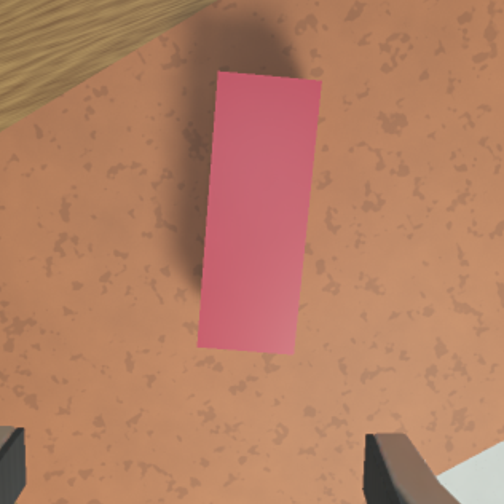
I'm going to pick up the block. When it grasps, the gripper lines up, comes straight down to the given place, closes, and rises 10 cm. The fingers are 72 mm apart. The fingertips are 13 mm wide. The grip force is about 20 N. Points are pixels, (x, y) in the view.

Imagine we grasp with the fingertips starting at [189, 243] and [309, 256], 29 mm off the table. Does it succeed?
Yes.
